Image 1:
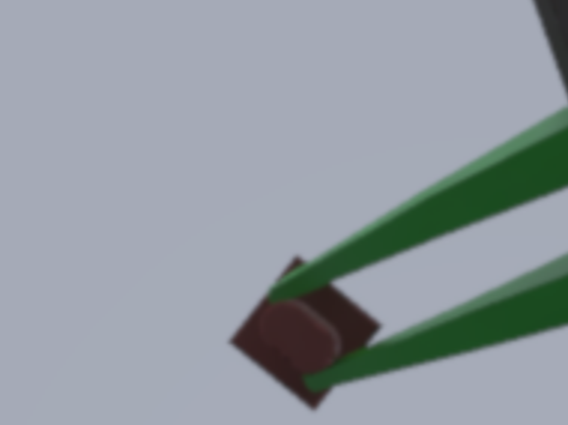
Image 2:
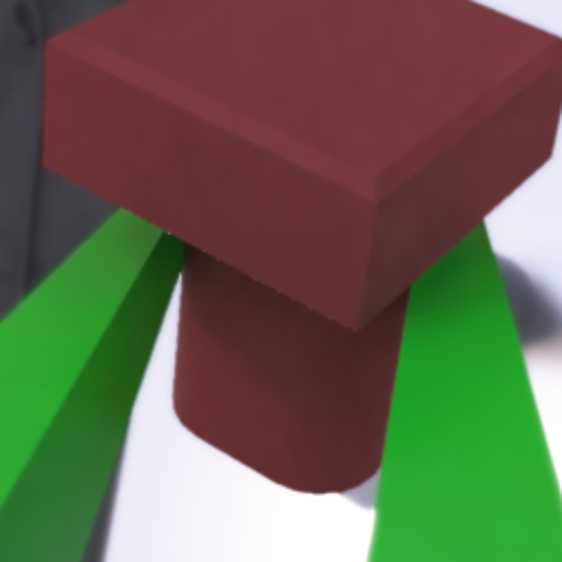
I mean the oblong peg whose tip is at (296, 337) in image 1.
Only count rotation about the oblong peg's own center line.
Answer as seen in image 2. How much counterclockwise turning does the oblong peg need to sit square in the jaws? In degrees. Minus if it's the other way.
29
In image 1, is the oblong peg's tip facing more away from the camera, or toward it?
toward
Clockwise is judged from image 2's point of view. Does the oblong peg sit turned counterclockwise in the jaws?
no
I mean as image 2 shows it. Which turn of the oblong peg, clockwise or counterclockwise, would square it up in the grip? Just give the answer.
counterclockwise
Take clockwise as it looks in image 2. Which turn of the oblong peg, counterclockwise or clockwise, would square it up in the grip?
counterclockwise
